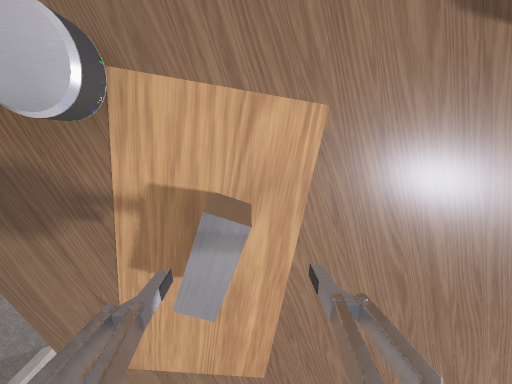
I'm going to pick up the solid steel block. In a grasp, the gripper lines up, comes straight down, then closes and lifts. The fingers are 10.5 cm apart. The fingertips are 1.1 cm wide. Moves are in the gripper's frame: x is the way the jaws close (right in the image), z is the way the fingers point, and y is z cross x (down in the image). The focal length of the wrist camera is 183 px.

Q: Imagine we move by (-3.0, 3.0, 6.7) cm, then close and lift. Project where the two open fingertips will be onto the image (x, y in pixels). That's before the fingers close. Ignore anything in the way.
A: (173, 256) and (264, 253)

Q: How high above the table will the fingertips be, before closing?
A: 1.3 cm

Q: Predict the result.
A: It swings in the fingers, since they grip too far from its center of mass.
